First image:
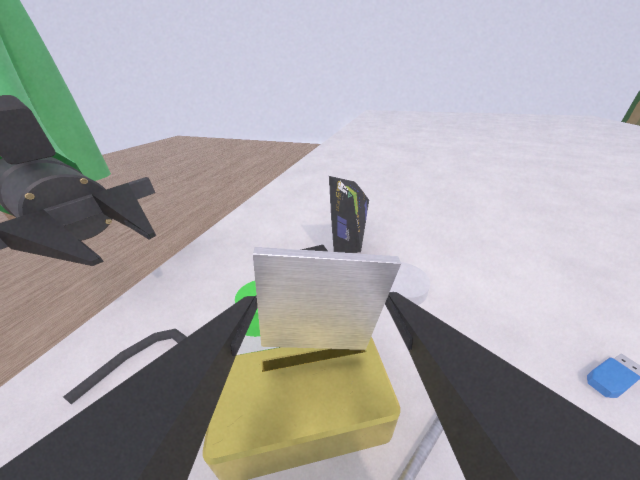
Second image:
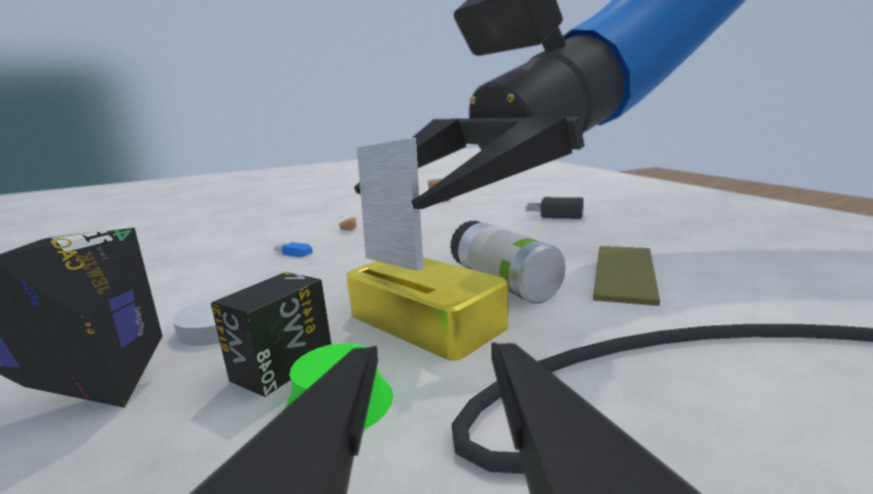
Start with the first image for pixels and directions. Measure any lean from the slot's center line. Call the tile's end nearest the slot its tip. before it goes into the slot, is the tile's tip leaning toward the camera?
no
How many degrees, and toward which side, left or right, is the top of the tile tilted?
6 degrees, right
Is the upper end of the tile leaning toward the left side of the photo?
No
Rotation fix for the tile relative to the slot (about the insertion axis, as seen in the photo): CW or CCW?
CCW
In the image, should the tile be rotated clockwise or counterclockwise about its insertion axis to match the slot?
counterclockwise
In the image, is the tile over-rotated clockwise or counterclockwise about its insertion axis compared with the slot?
clockwise
